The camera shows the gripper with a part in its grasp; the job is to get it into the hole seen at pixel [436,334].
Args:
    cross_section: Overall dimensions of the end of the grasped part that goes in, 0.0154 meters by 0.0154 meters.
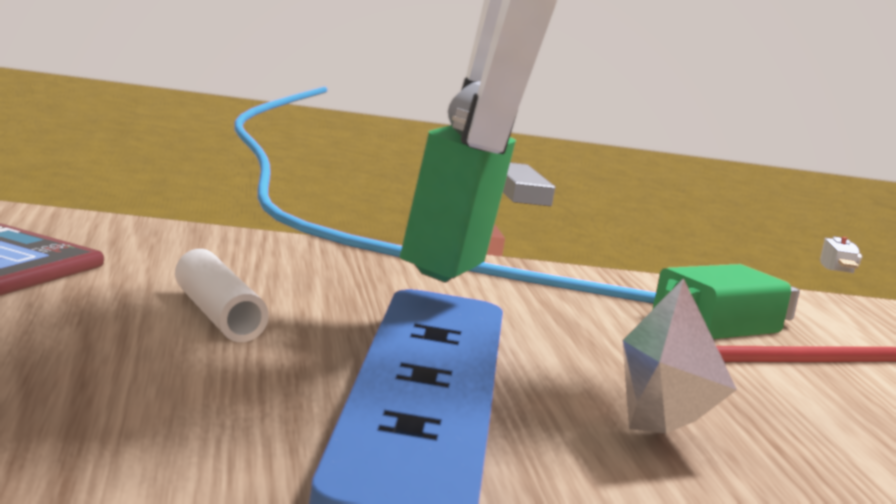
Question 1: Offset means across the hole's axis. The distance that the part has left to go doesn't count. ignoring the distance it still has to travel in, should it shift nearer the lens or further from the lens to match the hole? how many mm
nearer the lens, 33.3 mm
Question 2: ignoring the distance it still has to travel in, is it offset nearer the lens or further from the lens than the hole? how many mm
further from the lens, 33.3 mm
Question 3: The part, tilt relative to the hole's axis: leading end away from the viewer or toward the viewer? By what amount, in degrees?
4° away
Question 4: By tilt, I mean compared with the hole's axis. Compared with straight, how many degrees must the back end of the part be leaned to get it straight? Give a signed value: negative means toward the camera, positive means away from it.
+4°
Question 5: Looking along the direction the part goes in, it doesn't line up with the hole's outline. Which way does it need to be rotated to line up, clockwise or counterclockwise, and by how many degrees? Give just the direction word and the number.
counterclockwise 20
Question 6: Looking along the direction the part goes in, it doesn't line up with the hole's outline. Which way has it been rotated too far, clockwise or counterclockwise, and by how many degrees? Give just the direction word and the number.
clockwise 20
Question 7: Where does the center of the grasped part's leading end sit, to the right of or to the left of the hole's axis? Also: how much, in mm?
2.2 mm left
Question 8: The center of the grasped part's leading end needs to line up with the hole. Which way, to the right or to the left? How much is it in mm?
2.2 mm right
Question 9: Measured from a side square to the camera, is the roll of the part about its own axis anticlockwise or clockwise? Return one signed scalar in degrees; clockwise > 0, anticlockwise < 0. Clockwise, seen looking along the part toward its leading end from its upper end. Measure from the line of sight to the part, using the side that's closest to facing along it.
21
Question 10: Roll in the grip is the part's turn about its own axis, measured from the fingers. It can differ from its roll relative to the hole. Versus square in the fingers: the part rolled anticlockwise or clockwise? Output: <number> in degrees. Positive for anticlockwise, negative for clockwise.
-29
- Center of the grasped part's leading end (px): (438, 275)
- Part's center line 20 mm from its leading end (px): (451, 222)
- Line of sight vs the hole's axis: 72°
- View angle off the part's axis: 71°
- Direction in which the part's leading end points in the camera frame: [-0.23, 0.92, 0.32]
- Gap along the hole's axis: 10.8 mm
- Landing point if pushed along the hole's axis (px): (434, 304)
